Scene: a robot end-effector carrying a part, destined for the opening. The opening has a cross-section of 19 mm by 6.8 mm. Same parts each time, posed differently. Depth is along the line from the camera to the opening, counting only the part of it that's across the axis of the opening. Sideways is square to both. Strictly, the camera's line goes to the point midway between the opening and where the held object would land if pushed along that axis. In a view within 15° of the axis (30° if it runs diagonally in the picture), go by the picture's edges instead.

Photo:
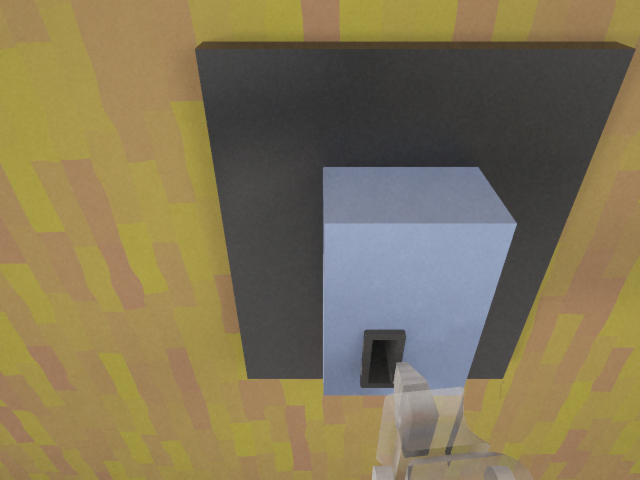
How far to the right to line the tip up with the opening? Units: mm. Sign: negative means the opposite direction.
-4.6
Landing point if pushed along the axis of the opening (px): [399, 370]

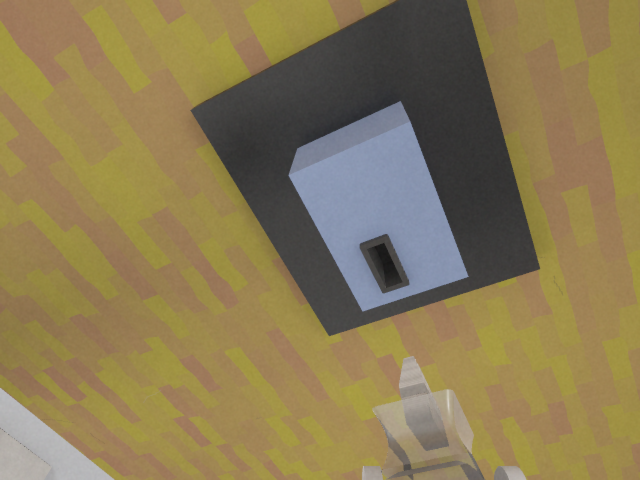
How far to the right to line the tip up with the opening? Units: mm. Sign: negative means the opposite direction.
-3.9
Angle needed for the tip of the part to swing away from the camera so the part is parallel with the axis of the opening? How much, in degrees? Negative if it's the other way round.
13
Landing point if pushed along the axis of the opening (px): [397, 273]

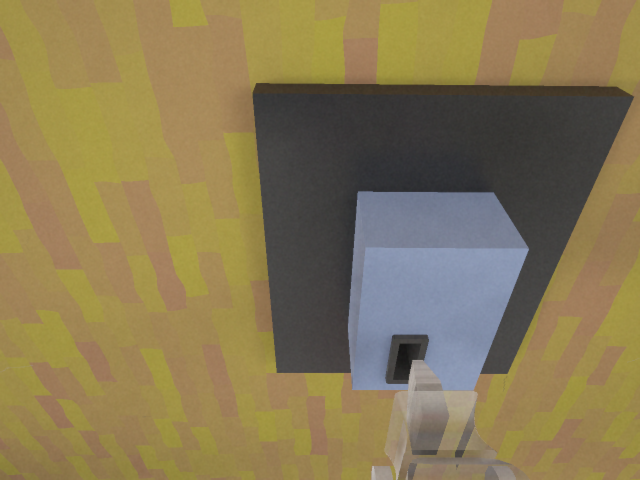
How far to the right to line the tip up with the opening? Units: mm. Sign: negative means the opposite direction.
-2.3
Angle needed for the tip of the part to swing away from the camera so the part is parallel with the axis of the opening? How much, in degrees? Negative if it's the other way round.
0
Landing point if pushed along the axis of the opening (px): [409, 338]

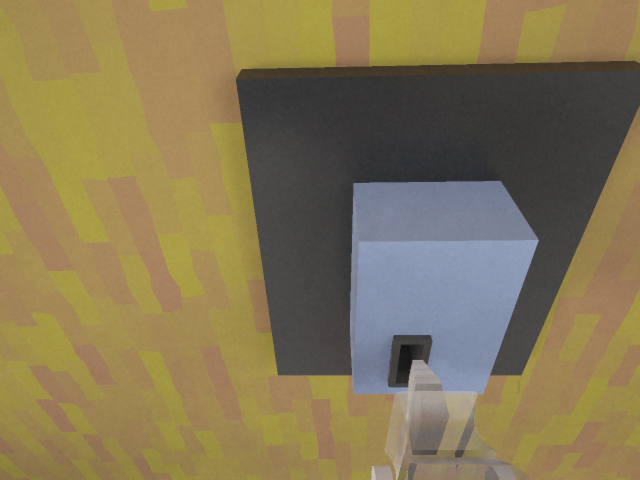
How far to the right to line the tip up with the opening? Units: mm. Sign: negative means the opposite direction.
-1.6
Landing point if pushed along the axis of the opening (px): [412, 354]

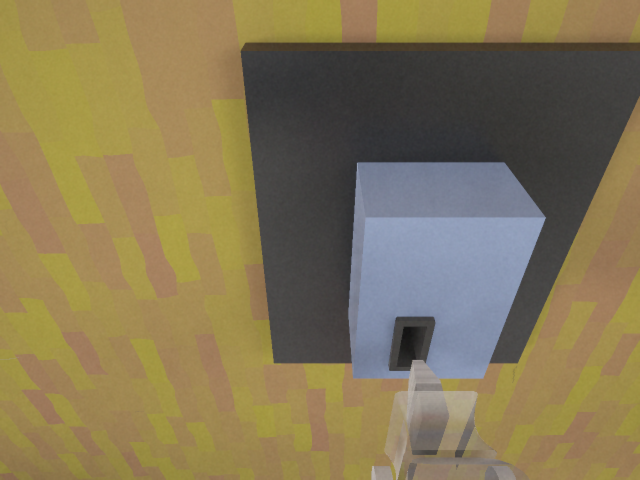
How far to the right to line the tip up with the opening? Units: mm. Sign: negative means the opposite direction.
0.0
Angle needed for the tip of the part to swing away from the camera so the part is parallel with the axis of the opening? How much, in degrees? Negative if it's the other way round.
0
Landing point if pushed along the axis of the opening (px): [411, 347]

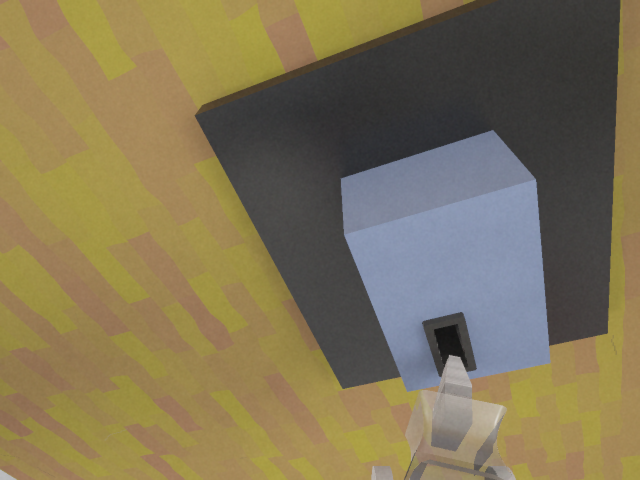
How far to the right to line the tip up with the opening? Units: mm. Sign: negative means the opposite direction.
1.1
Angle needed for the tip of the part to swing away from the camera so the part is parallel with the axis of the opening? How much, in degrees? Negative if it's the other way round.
5
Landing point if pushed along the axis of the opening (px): [448, 354]

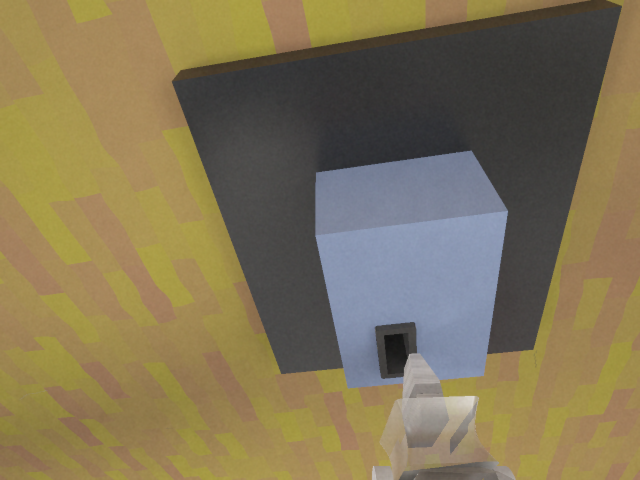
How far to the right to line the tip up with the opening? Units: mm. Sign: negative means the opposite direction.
-3.6
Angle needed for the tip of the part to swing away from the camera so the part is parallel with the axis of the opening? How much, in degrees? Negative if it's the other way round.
8
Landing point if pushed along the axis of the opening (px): [409, 349]
